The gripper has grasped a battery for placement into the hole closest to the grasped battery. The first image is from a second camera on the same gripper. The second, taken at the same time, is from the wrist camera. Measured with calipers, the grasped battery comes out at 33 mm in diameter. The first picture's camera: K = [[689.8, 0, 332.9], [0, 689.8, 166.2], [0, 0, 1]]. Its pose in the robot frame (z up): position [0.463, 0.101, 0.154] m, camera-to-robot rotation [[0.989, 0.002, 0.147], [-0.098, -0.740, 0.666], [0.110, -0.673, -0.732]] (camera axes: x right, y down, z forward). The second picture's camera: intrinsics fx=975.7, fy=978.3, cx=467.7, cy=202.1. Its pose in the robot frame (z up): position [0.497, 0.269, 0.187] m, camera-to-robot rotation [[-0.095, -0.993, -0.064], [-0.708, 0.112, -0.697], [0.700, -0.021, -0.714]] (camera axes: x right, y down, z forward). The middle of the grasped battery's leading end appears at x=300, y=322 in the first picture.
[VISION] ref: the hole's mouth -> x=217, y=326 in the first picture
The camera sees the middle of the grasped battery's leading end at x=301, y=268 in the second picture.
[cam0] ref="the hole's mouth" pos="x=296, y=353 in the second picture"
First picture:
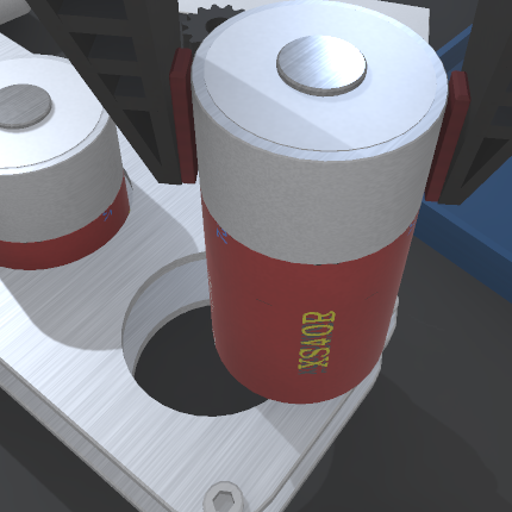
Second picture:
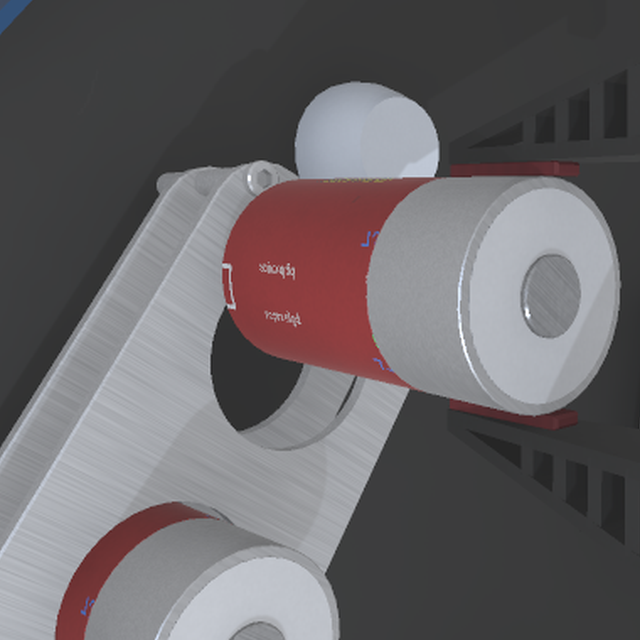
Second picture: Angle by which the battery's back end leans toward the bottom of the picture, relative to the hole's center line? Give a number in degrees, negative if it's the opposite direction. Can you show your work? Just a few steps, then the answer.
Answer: Tip at x=301, y=268
50 mm back along its center line: x=492, y=289
If it were straight, that would be at x=498, y=278
The difference has a component of 12.0 px toward the bottom of the picture
At about 6.84 px/mm, that's 12.0 / 6.84 = 1.8 mm
Its back end leans asin(1.8 / 50) = 2° that way, so its tip points toward the top of the picture
Answer: 2
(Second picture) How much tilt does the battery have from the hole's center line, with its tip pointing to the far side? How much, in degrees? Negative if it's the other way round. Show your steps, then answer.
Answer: If it were straight, the battery would be seen about 35° from end-on
It's seen about 34° from end-on
Its back end leans 35 - 34 = 1° to the near side, so its tip points to the far side
Answer: 1
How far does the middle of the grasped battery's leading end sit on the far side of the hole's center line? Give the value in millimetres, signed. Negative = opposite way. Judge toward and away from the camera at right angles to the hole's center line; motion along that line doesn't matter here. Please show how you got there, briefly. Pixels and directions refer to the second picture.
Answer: The second picture: tip at x=301, y=268, hole at x=296, y=353
The first picture: tip at x=300, y=322, hole at x=217, y=326
Let g be the gap along the axis, d the offset away from the second picture's camera, and s the offset downward in the second picture
s ≈ -15.5 mm
In the second picture it looks -1.7 mm out along the axis: 0.57 g + 0.82 d + 0.06 s = -1.7
In the first picture it looks -0.3 mm out along the axis: 0.49 g - 0.83 d + 0.27 s = -0.3
Solving: g = 2.9 mm, d = -3.0 mm
Answer: -3.0
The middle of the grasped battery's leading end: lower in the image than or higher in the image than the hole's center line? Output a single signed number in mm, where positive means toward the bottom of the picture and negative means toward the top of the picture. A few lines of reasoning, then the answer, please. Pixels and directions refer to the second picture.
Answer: Tip at x=301, y=268, hole at x=296, y=353
Gap along the axis ≈ 2.8 mm
Pushed straight in, it lands at x=293, y=268
Its miss has a component of 84.3 px toward the top of the picture
Scale that way ≈ 5.44 px/mm
Offset = 84.3 / 5.44 = 15.5 mm
Answer: -15.5
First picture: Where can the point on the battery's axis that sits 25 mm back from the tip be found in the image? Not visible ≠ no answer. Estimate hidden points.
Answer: x=306, y=242
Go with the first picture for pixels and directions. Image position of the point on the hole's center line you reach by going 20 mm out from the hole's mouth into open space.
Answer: x=215, y=267
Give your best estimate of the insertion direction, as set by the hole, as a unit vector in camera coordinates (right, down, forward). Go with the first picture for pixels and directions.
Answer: [-0.11, 0.67, 0.73]
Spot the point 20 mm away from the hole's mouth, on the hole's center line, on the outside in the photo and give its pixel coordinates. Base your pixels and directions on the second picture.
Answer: x=363, y=364
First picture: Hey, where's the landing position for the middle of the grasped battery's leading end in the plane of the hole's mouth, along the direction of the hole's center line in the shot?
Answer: x=299, y=329
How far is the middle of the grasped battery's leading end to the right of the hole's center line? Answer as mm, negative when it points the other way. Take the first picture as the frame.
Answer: 15.8
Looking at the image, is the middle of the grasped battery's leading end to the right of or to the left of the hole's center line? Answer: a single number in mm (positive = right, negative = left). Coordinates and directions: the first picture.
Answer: 15.8
